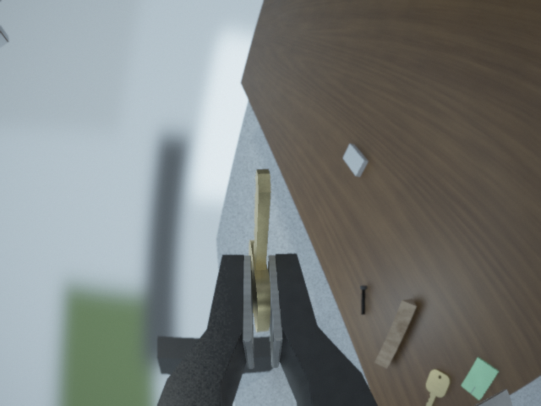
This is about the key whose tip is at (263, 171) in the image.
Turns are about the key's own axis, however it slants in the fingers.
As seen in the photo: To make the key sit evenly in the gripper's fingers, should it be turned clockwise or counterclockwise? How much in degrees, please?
clockwise, 5°
